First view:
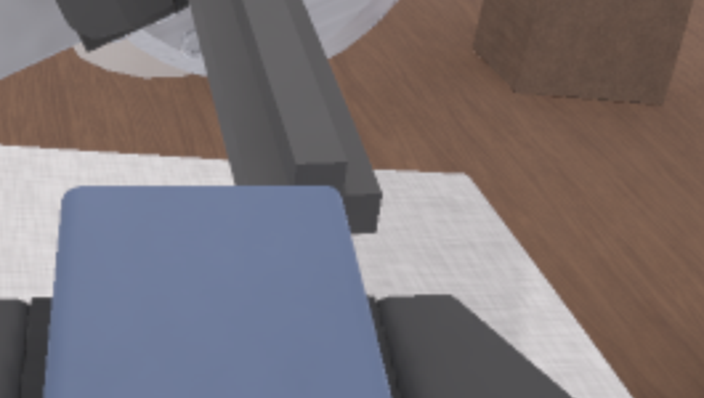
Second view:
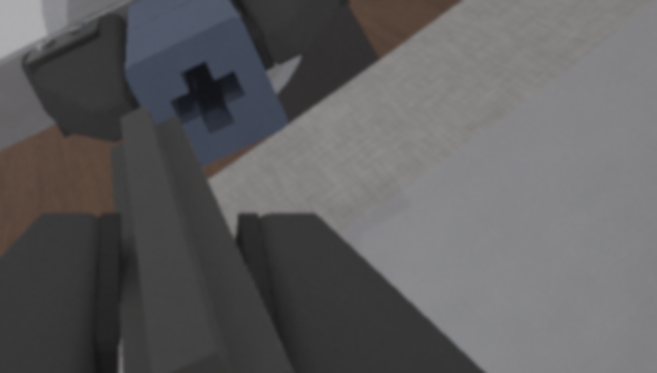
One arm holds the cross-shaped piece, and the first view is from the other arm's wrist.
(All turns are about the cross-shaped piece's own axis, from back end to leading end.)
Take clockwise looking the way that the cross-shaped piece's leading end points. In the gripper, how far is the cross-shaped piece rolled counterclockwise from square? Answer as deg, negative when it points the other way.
27
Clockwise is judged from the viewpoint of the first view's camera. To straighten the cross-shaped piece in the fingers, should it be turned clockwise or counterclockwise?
counterclockwise
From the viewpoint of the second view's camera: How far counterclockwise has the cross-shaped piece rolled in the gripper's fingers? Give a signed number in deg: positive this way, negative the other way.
27
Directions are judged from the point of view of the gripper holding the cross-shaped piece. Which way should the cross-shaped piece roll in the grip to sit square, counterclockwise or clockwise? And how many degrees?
27° clockwise
